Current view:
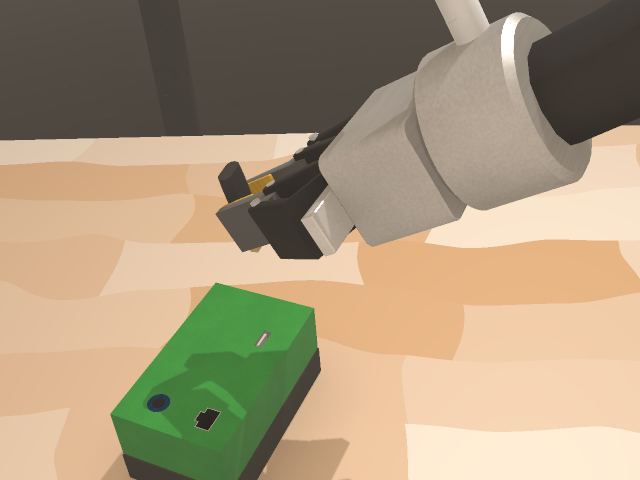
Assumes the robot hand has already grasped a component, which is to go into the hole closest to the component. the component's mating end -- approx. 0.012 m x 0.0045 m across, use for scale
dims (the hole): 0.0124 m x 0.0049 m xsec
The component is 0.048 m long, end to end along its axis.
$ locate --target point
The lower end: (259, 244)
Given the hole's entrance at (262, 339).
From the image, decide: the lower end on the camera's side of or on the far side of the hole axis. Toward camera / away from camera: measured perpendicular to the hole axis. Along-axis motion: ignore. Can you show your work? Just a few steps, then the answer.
Lower end at (259, 244), hole at (262, 339)
Gap along the axis ≈ 63.1 mm
Pushed straight in, it lands at (272, 333)
Its miss has a component of 3.9 px away from the camera
Scale that way ≈ 1.27 px/mm
Offset = 3.9 / 1.27 = 3.1 mm
Answer: Far side
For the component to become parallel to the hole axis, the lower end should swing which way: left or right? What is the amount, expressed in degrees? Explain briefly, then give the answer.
Lower end at (259, 244)
30 mm back along its center line: (240, 199)
If it were straight, that would be at (252, 195)
The difference has a component of 12.7 px left
At about 2.08 px/mm, that's 12.7 / 2.08 = 6.1 mm
Its top leans asin(6.1 / 30) = 12° that way, so its lower end points right
Answer: 12° left
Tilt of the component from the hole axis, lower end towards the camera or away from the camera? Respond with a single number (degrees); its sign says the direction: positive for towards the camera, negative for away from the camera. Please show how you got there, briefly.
Lower end at (259, 244)
30 mm back along its center line: (240, 199)
If it were straight, that would be at (252, 195)
The difference has a component of 0.8 px towards the camera
At about 1.18 px/mm, that's 0.8 / 1.18 = 0.7 mm
Its top leans asin(0.7 / 30) = 1° that way, so its lower end points away from the camera
Answer: -1
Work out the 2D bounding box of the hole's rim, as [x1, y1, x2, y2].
[253, 330, 271, 347]
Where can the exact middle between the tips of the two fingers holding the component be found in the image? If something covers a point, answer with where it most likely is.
(244, 215)
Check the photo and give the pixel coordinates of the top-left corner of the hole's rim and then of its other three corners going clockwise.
(264, 330), (271, 332), (261, 347), (253, 345)
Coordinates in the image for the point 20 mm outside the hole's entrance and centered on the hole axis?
(258, 312)
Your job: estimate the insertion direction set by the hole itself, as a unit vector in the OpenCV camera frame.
[0.06, 0.79, 0.62]
